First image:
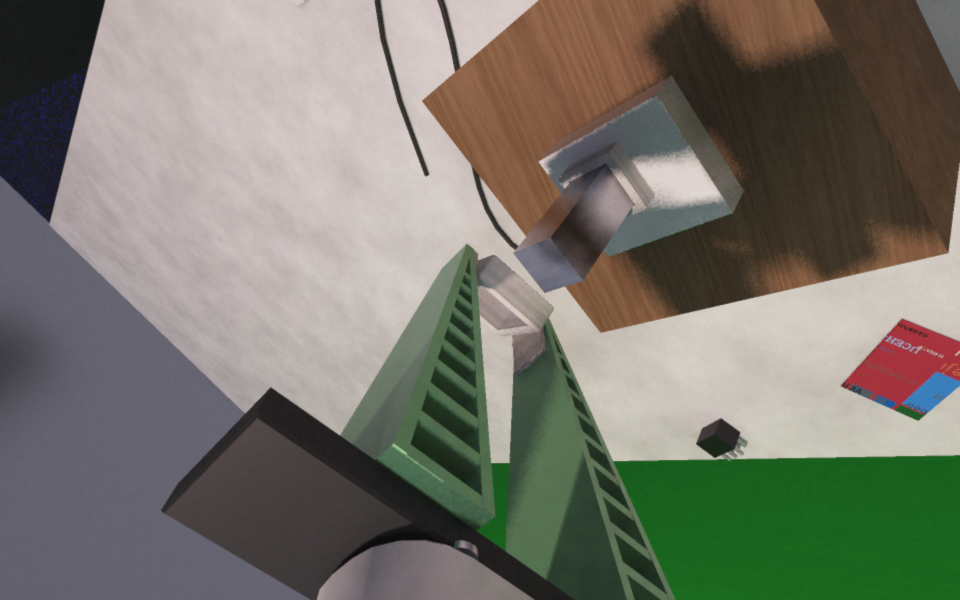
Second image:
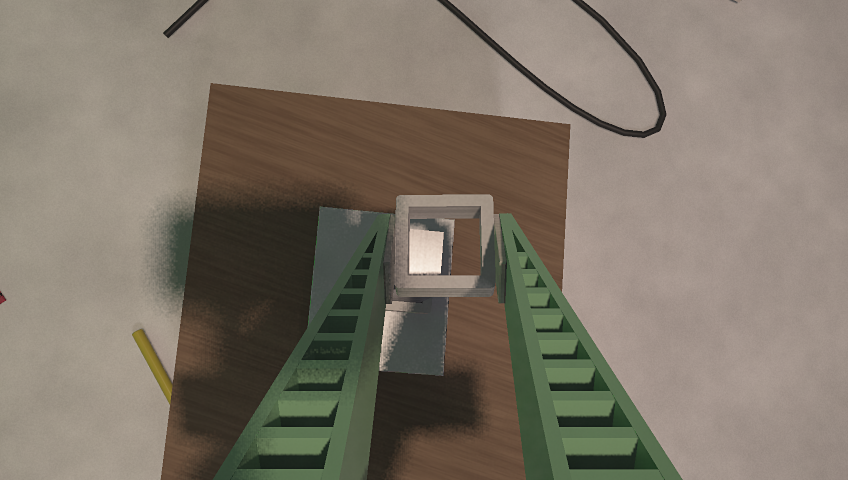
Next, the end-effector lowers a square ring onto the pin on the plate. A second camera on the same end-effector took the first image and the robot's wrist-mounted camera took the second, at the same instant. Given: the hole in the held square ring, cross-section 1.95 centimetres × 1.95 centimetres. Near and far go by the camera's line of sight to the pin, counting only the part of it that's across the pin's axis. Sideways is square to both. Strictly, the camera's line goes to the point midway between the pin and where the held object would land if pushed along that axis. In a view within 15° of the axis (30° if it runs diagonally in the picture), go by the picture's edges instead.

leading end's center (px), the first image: (504, 287)
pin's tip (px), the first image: (547, 266)
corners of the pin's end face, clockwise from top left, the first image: (513, 253), (550, 237), (583, 280), (544, 293)
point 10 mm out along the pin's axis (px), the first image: (533, 284)
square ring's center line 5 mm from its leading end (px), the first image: (496, 299)
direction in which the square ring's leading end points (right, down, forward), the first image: [0.51, -0.78, 0.37]
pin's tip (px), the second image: (410, 259)
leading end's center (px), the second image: (444, 251)
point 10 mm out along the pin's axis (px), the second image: (414, 255)
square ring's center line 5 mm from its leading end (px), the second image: (444, 245)
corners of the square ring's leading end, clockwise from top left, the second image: (398, 207), (491, 207), (493, 297), (396, 297)
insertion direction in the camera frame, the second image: [-0.12, 0.14, 0.98]
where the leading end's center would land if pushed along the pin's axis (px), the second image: (435, 259)
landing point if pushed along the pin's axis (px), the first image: (532, 250)
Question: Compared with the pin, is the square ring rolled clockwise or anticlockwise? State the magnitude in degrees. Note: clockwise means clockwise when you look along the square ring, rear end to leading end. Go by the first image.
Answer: anticlockwise, 4 deg
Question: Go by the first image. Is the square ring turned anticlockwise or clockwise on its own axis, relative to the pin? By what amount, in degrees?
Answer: anticlockwise, 4 deg
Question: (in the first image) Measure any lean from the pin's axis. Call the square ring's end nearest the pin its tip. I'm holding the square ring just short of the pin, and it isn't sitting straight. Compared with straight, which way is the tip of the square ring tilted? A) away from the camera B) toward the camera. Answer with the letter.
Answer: B
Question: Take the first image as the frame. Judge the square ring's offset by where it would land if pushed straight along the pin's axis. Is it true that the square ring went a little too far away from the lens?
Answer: No
